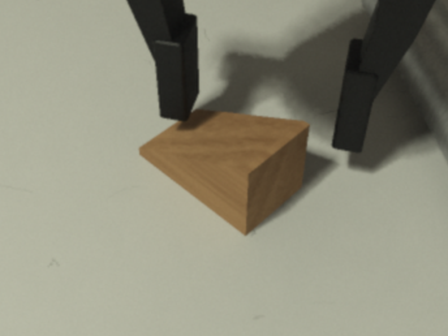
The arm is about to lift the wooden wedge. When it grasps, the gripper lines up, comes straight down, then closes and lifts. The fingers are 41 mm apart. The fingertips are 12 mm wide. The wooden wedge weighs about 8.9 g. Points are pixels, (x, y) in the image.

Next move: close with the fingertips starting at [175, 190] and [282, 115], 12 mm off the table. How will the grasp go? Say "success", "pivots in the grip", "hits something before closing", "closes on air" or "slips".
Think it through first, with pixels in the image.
Way in: clear.
The fingers overlap it by 8 mm from their tips.
Width at the pads: 23 mm
Once gripped, the pads press on it head-on.
Weight: about 8.9 g
Center of mass: [233, 160], 0 mm horizontally from the middle of where it's gripped
The pads can hold that.
Answer: success
